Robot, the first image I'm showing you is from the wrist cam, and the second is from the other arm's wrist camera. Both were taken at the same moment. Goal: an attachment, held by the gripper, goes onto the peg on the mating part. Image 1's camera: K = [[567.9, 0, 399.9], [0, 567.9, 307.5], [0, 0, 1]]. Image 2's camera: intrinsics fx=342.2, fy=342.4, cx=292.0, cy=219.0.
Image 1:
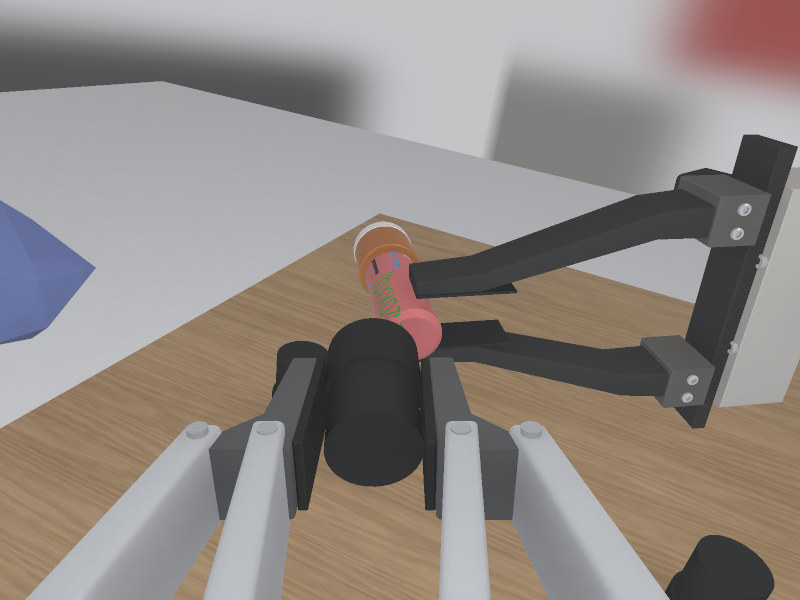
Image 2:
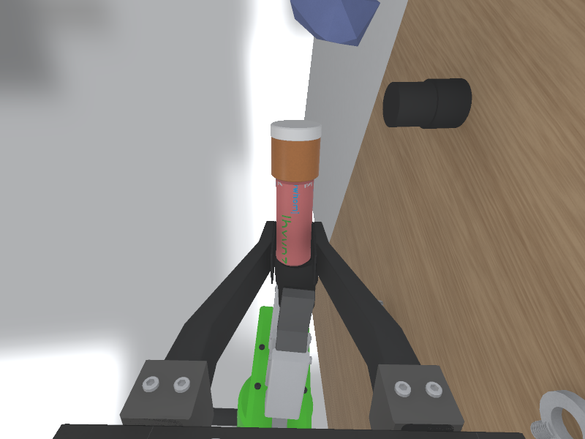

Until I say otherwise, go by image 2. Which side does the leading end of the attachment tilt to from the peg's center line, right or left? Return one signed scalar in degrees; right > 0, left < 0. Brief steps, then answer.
Leading end at [296, 254]
20 mm back along its center line: [296, 279]
If it were straight, that would be at [295, 281]
The difference has a component of 0.8 px right
At about 1.57 px/mm, that's 0.8 / 1.57 = 0.5 mm
Its back end leans asin(0.5 / 20) = 1° that way, so its leading end points left
=> -1
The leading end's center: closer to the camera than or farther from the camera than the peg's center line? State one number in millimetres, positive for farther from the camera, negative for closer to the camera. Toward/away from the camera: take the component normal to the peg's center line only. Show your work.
Image 2: leading end at [296, 254], peg at [293, 258]
Image 1: leading end at [372, 356], peg at [413, 339]
Let g be the gap along the axis, d the offset away from image 2's camera, and s the offset to the right in image 2
s ≈ 1.8 mm
In image 2 it looks -2.8 mm out along the axis: 0.85 g - 0.52 d = -2.8
In image 1 it looks -13.2 mm across the axis (right is positive): -0.96 d - 0.28 s = -13.2
Solving: g = 4.8 mm, d = 13.2 mm
=> 13.2
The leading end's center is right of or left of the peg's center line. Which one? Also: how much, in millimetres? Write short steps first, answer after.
Leading end at [296, 254], peg at [293, 258]
Gap along the axis ≈ 4.8 mm
Pushed straight on, it lands at [296, 247]
Its miss has a component of 3.1 px right
Scale that way ≈ 1.7 px/mm
Offset = 3.1 / 1.7 = 1.8 mm
=> Right, 1.8 mm
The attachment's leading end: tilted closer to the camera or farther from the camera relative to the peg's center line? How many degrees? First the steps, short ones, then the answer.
Leading end at [296, 254]
20 mm back along its center line: [296, 279]
If it were straight, that would be at [295, 281]
The difference has a component of 2.0 px farther from the camera
At about 0.92 px/mm, that's 2.0 / 0.92 = 2.2 mm
Its back end leans asin(2.2 / 20) = 6° that way, so its leading end points closer to the camera
=> Closer, 6 degrees
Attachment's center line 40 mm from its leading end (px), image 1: [374, 449]
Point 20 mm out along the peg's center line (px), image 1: [425, 375]
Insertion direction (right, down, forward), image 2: [0.02, -0.91, -0.42]
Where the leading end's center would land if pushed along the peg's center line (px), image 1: [371, 347]
